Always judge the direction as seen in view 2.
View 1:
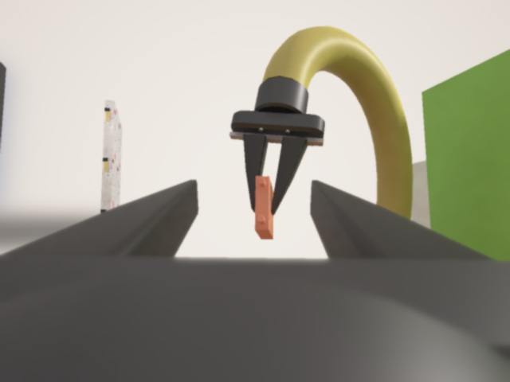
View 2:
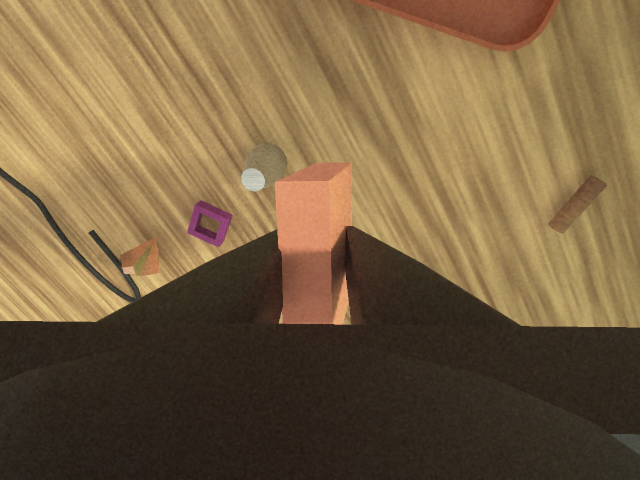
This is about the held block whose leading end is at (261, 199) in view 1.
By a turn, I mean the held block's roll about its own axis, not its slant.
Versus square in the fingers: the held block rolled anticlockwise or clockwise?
clockwise
